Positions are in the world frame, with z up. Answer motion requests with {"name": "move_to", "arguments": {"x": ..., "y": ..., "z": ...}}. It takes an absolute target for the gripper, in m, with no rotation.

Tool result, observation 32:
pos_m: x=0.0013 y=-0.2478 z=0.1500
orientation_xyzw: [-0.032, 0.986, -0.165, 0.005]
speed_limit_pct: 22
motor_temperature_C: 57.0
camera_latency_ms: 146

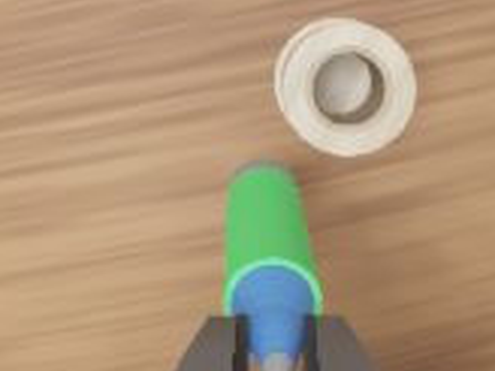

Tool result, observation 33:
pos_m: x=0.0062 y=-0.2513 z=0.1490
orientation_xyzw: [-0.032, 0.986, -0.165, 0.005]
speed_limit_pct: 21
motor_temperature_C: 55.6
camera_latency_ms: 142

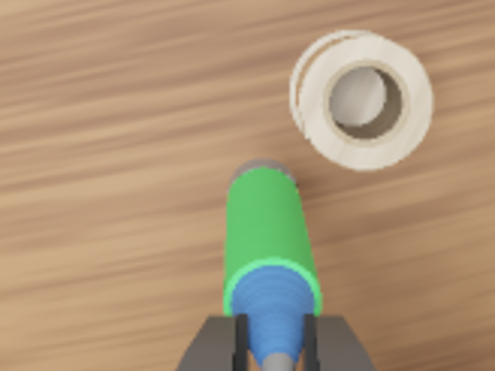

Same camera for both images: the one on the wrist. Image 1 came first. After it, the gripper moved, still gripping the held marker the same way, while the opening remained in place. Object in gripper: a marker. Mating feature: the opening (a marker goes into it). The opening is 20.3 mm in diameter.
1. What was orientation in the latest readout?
[-0.032, 0.986, -0.165, 0.005]
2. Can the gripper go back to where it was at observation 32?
{"name": "move_to", "arguments": {"x": 0.0013, "y": -0.2478, "z": 0.1500}}
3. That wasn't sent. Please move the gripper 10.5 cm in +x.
{"name": "move_to", "arguments": {"x": 0.1112, "y": -0.2513, "z": 0.1490}}
